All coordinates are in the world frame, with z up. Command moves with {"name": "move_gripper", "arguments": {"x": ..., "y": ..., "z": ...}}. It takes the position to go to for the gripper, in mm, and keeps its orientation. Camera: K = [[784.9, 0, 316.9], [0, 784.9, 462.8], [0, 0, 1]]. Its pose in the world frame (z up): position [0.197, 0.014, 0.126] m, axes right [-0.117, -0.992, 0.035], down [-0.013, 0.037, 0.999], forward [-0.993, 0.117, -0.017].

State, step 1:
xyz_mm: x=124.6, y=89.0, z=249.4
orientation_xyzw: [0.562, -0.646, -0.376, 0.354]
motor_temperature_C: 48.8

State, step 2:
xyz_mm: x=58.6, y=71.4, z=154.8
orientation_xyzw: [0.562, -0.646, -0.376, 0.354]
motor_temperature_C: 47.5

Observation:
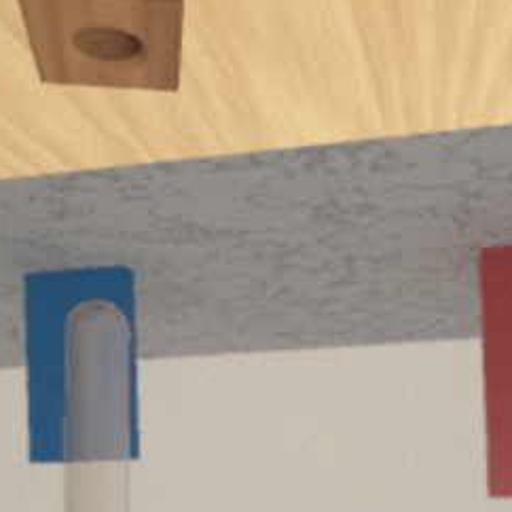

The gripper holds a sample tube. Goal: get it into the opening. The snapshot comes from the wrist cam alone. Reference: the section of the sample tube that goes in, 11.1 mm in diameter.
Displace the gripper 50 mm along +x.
{"name": "move_gripper", "arguments": {"x": 108.6, "y": 71.4, "z": 154.8}}
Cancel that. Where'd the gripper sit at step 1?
x=124.6, y=89.0, z=249.4
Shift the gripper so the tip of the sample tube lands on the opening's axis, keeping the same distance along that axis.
{"name": "move_gripper", "arguments": {"x": 61.5, "y": 67.1, "z": 154.8}}
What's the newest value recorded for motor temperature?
47.5 C
